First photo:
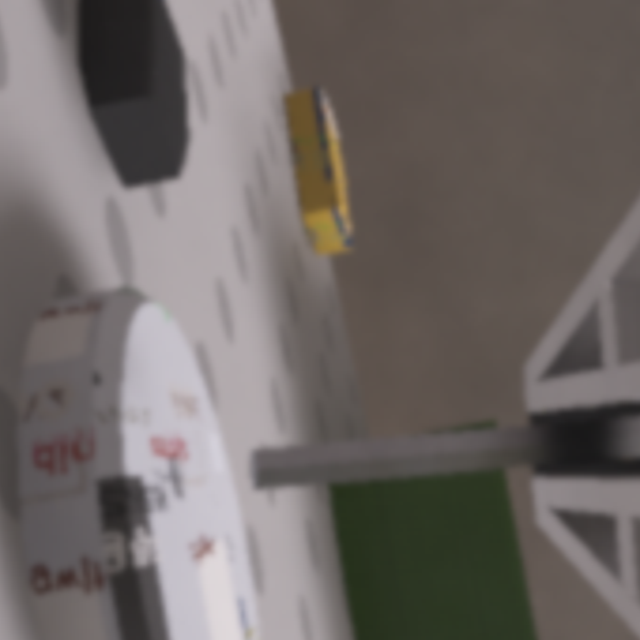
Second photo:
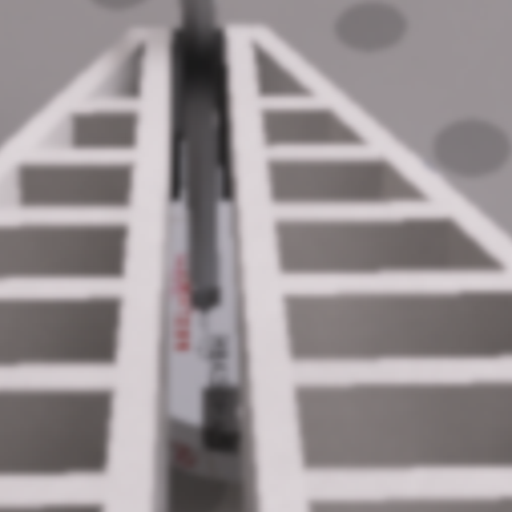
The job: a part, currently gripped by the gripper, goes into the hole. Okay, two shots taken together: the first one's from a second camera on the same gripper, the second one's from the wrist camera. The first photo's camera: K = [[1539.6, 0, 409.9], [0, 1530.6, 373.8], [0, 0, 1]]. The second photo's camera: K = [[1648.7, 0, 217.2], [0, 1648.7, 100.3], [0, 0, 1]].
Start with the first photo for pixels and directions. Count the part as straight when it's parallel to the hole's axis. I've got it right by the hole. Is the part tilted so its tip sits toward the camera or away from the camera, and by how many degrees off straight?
Tip toward the camera, 12.1°
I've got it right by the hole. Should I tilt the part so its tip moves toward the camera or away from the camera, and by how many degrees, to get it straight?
Tip away from the camera, 12.1°
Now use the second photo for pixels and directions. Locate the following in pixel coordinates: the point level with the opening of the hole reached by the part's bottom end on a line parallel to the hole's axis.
(210, 317)
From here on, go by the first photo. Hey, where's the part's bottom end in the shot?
(251, 469)
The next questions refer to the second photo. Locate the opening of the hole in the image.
(203, 297)
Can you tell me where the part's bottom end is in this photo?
(203, 280)
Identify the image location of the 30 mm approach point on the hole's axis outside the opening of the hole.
(169, 119)
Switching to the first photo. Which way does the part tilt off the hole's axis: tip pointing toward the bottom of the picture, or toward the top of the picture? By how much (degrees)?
up, 5.7°
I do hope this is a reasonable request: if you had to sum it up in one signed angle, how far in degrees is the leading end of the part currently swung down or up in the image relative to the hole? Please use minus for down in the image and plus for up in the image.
+5.7°
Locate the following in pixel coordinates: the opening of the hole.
(176, 474)
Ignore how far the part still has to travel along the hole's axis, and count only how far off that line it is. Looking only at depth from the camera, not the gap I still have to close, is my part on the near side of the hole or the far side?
It's on the near side.
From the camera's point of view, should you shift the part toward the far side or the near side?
The far side
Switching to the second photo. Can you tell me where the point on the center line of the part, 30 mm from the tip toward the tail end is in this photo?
(198, 51)
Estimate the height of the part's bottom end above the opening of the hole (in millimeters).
7 mm
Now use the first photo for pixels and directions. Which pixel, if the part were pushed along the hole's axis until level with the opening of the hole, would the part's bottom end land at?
(170, 485)
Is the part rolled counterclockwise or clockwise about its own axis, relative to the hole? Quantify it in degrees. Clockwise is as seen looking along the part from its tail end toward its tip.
Hard to tell from this view: somewhere between 27.0° clockwise and 8.0° counterclockwise. I'd look again from closer, or from another side.
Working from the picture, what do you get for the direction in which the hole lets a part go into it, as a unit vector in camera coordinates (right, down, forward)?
[-0.98, 0.19, 0.05]
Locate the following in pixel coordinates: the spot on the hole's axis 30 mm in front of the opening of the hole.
(524, 408)
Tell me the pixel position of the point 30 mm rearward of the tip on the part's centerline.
(601, 439)
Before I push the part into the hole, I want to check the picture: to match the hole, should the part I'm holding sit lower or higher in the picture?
higher
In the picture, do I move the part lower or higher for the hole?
Move it higher in the picture.
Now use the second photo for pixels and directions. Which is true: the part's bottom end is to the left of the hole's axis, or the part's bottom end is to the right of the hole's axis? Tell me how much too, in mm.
0 mm
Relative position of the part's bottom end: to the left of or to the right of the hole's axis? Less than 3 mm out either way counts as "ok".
ok
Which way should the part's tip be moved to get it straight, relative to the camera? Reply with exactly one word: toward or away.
away
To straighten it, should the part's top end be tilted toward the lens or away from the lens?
Toward the lens, 11.3 degrees.
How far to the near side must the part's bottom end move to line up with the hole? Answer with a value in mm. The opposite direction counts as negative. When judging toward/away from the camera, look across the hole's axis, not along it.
-3
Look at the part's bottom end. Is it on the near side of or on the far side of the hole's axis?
near side
